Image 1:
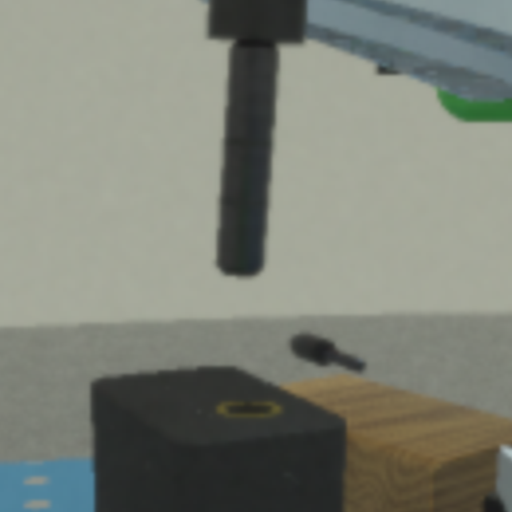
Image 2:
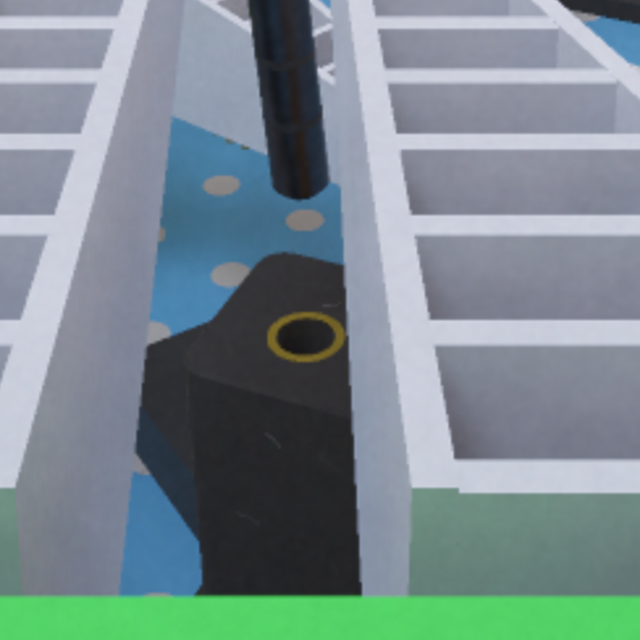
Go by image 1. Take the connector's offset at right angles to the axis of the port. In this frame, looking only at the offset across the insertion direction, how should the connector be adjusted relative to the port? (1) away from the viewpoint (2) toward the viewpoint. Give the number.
1

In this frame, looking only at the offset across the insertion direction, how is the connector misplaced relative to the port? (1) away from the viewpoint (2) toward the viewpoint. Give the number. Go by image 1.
2

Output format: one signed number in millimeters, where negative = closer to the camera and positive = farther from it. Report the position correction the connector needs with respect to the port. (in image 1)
1.0

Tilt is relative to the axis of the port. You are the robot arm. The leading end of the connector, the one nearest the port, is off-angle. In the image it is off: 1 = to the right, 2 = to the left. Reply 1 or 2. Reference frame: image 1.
2

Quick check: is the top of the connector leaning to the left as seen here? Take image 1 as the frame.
No.

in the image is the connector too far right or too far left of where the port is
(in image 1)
too far left
